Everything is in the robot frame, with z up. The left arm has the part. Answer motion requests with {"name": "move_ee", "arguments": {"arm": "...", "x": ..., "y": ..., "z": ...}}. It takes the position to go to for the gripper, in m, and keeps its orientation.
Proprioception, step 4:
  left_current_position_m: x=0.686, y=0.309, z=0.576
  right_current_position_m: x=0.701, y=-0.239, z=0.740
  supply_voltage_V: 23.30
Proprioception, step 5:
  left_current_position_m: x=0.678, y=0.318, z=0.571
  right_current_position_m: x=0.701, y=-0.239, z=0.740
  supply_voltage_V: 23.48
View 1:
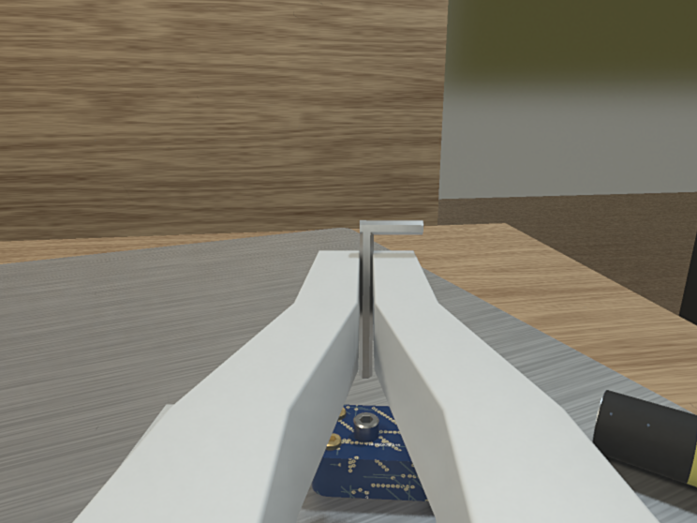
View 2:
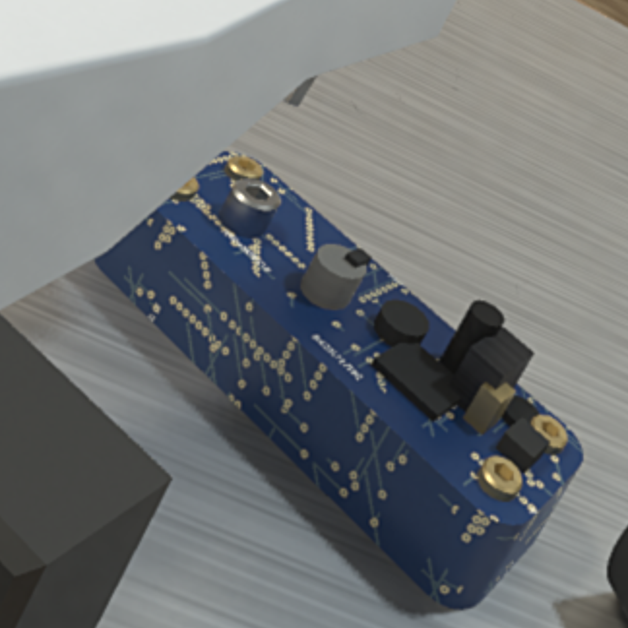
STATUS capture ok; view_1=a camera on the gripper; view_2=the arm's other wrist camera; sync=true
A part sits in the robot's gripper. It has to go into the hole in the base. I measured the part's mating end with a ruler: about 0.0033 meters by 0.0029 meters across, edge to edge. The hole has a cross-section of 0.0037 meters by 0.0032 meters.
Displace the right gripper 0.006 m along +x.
{"name": "move_ee", "arguments": {"arm": "right", "x": 0.707, "y": -0.239, "z": 0.740}}

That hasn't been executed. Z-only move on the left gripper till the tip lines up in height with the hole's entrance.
{"name": "move_ee", "arguments": {"arm": "left", "x": 0.678, "y": 0.318, "z": 0.556}}

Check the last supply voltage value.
23.48 V
